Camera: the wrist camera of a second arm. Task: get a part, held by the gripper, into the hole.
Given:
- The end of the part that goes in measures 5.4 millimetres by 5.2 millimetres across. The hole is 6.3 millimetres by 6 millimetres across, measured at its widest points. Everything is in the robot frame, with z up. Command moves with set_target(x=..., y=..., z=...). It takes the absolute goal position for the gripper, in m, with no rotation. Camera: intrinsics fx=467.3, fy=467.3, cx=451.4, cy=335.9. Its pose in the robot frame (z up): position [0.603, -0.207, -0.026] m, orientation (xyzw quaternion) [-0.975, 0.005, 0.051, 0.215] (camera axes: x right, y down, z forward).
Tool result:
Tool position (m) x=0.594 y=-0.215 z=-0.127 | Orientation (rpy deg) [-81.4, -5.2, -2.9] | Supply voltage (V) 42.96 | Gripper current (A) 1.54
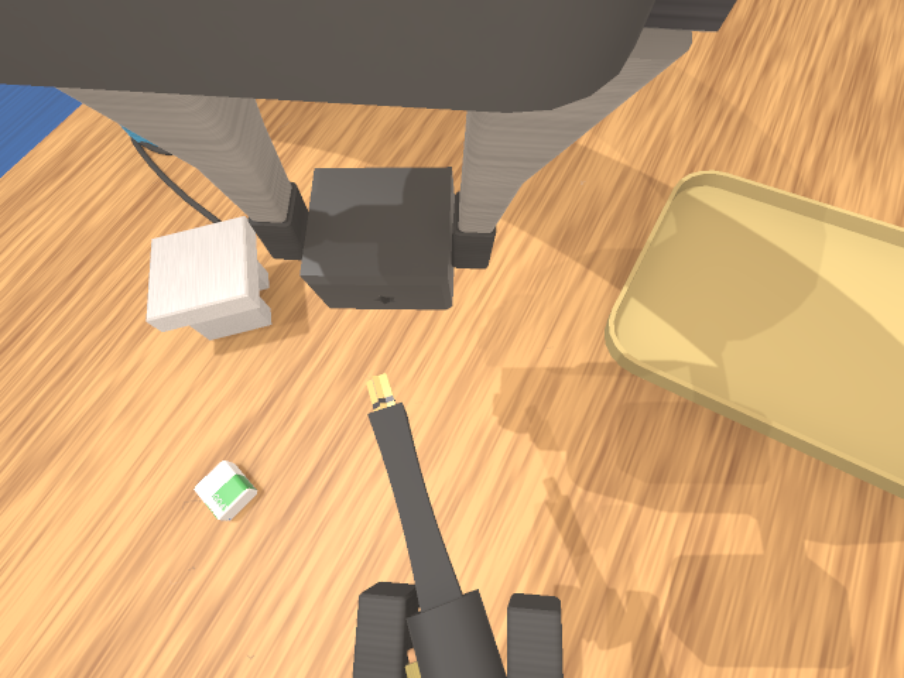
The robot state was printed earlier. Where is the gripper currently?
x=0.594 y=-0.215 z=-0.127
